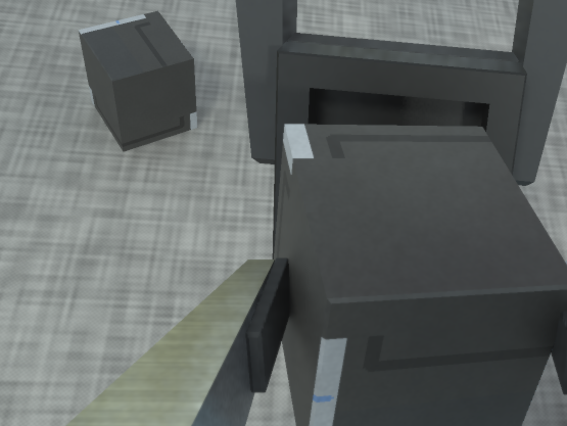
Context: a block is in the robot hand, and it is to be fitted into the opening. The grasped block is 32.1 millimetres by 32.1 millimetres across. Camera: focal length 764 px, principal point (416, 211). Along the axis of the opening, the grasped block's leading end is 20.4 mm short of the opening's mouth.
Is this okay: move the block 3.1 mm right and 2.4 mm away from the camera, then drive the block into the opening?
Not yet. Tilt the block's back end 17 deg left and 15 deg towards the camera, pivoting on its leading end. Turn it 3 deg counterclockwise, as seen from its back end. Then make that move, and push it straight in.
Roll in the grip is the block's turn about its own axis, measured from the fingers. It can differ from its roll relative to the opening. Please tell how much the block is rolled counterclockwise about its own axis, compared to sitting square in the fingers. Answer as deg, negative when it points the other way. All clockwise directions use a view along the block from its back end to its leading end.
-10
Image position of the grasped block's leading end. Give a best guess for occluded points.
(372, 205)
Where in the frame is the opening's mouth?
(392, 180)
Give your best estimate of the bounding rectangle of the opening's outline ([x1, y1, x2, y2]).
[303, 87, 489, 265]
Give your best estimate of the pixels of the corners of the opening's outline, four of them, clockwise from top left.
(309, 87), (489, 103), (469, 265), (303, 252)
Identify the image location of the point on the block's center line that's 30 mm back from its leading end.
(418, 334)
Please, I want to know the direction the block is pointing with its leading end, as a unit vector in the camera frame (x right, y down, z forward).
[-0.26, -0.61, 0.75]
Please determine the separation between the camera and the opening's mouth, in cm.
14.9 cm
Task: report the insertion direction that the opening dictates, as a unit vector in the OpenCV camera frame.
[0.00, -0.37, 0.93]
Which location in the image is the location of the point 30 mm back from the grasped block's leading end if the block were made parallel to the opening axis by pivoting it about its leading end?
(360, 287)
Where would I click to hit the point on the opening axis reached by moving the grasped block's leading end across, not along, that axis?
(389, 220)
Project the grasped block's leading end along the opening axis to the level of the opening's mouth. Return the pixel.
(378, 167)
